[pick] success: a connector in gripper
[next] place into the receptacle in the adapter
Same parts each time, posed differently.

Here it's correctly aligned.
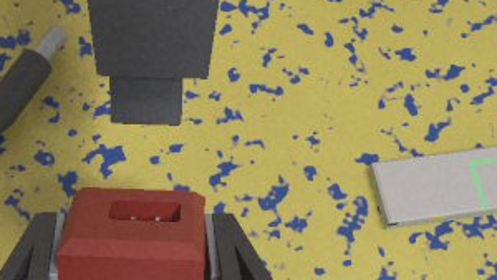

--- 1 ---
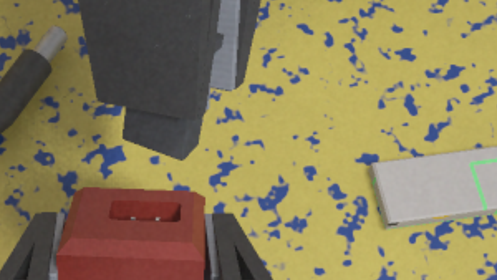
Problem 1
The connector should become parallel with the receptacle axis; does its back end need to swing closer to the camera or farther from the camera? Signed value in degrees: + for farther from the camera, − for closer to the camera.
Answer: 9
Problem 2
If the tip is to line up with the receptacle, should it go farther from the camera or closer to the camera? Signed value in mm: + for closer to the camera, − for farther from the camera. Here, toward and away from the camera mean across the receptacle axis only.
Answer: 0.6
